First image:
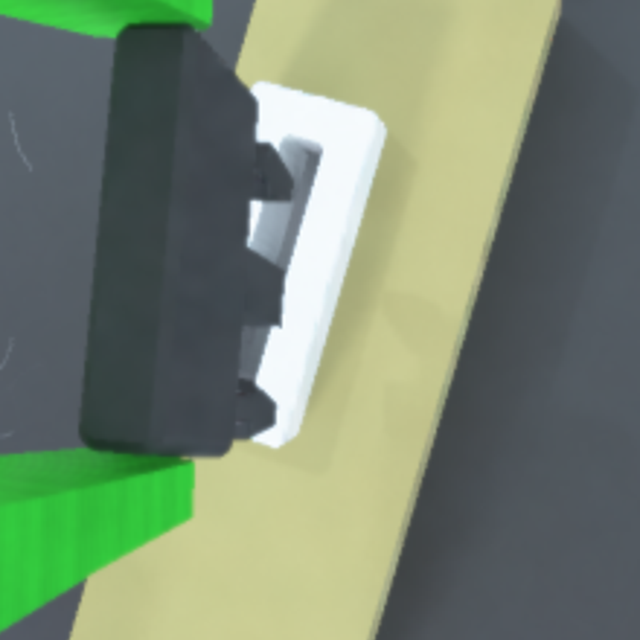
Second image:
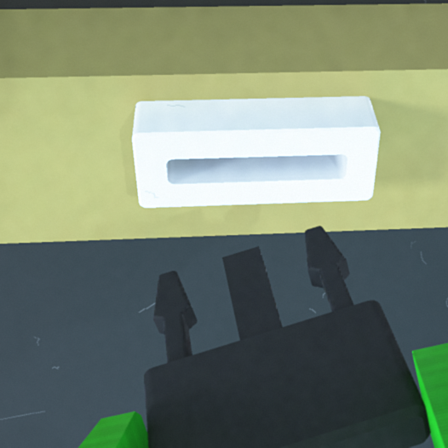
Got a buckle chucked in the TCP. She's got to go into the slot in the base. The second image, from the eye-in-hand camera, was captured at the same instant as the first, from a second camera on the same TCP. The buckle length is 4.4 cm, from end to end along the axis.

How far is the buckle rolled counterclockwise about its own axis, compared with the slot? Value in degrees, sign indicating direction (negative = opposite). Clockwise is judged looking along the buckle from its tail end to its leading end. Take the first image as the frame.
+14
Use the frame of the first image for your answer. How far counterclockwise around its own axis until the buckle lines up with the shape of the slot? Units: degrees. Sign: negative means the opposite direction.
-14
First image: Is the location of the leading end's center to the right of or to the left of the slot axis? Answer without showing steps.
right
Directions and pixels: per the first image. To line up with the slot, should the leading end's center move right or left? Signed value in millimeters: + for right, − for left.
-3.5
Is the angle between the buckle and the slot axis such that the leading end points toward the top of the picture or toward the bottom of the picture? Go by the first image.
down
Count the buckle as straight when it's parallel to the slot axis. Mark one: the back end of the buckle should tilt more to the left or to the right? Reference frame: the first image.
right
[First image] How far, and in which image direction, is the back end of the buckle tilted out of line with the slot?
3° to the left
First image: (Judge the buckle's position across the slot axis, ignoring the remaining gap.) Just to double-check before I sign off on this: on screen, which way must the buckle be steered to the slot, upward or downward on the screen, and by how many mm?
Upward, 4.8 mm
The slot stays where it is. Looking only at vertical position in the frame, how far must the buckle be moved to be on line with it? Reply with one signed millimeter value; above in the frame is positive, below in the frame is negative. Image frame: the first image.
+4.8 mm
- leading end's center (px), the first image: [266, 299]
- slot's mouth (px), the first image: [267, 262]
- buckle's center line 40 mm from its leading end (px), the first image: [151, 238]
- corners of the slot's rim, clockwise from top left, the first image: [283, 131], [325, 143], [252, 394], [210, 381]
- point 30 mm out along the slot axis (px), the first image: [214, 254]
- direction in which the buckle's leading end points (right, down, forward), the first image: [0.23, 0.16, 0.96]
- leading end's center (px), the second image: [243, 259]
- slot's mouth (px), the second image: [257, 169]
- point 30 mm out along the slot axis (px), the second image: [269, 282]
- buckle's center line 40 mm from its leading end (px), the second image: [289, 445]
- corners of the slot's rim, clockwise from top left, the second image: [165, 159], [348, 154], [345, 179], [167, 184]
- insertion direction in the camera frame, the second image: [-0.09, -0.63, 0.78]
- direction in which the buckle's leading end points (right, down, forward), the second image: [-0.19, -0.55, 0.82]
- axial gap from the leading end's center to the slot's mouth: 19.4 mm
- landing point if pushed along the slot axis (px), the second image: [238, 190]
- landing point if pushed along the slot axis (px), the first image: [294, 300]
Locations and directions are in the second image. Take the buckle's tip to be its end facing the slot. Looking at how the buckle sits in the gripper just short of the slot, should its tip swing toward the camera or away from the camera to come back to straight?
Its tip should swing 5° toward the camera.
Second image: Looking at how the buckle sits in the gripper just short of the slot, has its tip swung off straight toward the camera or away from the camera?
Its tip has swung 5° away from the camera.
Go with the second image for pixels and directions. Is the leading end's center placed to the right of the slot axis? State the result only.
no
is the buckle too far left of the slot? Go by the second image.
yes
